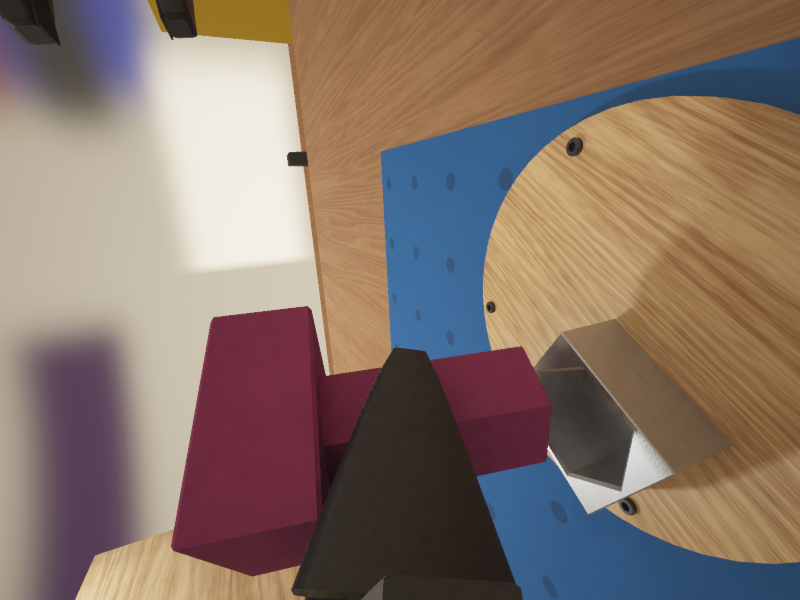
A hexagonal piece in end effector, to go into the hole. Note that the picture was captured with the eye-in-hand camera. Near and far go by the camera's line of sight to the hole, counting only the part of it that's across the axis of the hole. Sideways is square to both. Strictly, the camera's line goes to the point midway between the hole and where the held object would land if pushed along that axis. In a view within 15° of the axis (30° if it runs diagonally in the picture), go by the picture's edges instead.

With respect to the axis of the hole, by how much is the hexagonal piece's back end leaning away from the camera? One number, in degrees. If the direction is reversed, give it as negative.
10

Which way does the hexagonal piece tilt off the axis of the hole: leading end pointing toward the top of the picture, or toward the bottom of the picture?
Down

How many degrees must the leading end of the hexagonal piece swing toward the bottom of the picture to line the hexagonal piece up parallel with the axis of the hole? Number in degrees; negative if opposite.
-7

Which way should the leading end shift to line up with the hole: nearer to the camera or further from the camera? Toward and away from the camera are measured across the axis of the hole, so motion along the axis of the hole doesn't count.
Nearer

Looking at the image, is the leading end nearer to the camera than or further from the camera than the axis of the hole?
Further
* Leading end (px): (520, 399)
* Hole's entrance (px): (574, 424)
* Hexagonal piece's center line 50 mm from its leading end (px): (372, 425)
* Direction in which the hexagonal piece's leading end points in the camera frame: [0.98, -0.12, 0.16]
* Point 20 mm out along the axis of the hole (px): (526, 442)
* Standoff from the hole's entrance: 13.8 mm
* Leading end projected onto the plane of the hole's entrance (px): (552, 389)
